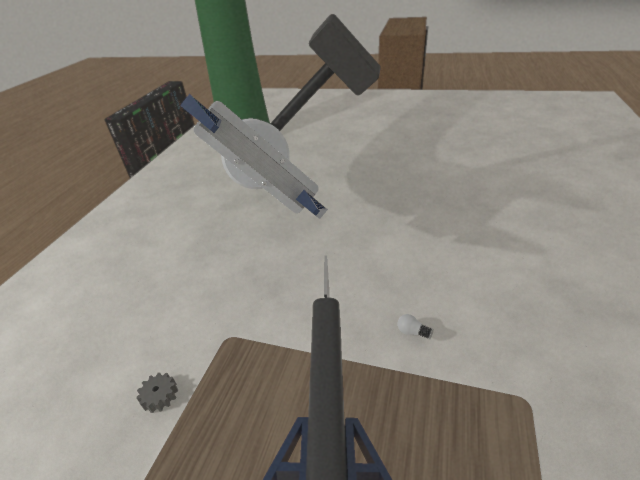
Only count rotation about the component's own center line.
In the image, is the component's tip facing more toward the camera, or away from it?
Away

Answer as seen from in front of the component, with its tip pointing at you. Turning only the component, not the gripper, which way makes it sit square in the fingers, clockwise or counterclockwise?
Counterclockwise
